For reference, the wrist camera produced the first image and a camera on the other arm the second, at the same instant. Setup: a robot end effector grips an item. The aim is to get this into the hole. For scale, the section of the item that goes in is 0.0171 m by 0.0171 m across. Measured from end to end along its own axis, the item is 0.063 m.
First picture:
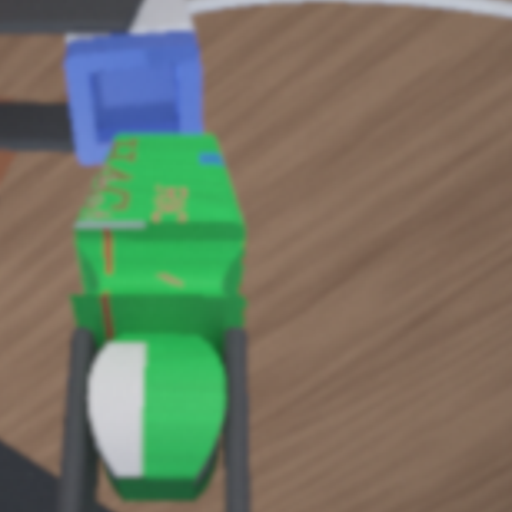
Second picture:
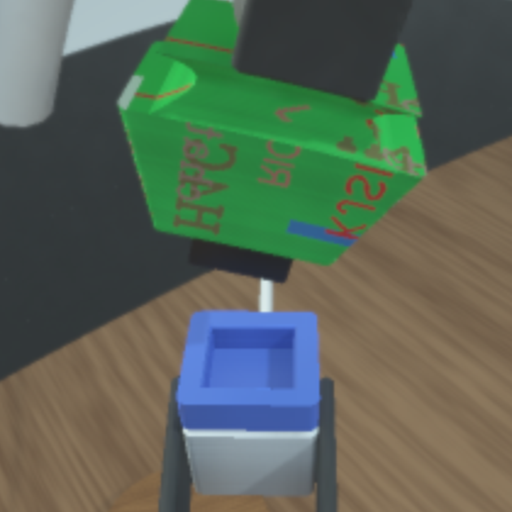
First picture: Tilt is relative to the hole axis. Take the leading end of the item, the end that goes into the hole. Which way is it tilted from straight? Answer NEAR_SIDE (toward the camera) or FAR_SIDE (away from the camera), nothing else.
NEAR_SIDE
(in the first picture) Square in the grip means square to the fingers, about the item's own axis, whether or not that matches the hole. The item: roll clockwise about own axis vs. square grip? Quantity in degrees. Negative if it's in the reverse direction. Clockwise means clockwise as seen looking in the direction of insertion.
2
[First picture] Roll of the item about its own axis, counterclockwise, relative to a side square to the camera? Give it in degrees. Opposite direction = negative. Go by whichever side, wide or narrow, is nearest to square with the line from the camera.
2
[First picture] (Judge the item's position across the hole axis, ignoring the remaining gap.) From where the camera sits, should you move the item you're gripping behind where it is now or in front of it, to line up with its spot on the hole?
Behind
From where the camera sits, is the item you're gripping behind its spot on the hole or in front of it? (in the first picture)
In front
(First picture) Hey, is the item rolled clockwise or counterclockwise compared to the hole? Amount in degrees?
Clockwise, 2 deg
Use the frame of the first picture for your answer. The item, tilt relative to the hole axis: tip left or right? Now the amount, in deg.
Right, 8 deg
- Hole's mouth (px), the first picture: (136, 106)
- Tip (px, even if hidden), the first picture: (167, 163)
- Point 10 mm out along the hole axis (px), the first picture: (139, 132)
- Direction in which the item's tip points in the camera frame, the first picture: [0.00, -0.87, 0.50]
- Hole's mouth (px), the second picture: (250, 354)
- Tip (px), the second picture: (241, 243)
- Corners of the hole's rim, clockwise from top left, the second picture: (211, 325), (294, 326), (294, 386), (203, 385)
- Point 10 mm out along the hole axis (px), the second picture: (248, 316)
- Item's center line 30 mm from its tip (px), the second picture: (280, 101)
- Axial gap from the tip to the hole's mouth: 2.34 cm
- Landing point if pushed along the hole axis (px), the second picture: (246, 339)
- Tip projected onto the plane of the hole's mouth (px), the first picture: (158, 100)
